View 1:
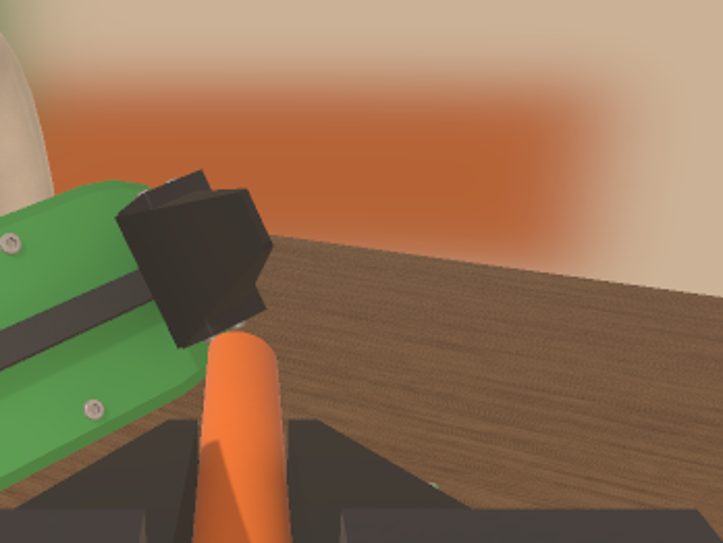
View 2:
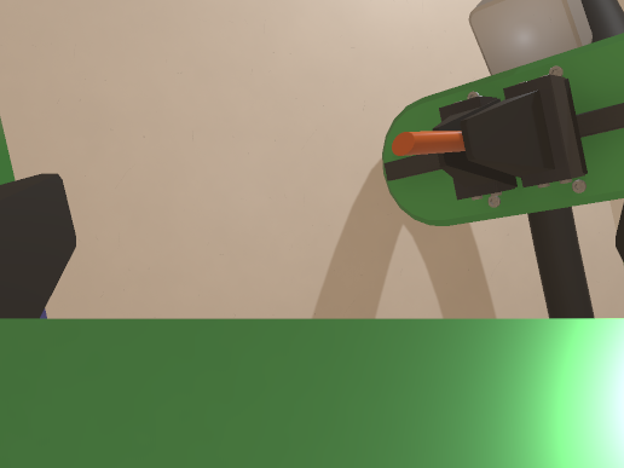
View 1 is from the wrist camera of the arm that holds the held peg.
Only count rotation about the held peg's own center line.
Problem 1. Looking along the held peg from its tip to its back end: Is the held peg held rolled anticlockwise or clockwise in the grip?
anticlockwise
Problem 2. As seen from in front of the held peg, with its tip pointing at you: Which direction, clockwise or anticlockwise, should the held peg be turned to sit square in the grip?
clockwise
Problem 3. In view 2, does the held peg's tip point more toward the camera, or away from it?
toward
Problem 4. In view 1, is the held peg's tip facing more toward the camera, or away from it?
away
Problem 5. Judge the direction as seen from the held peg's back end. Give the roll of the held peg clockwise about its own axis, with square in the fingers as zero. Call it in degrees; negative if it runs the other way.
22.2
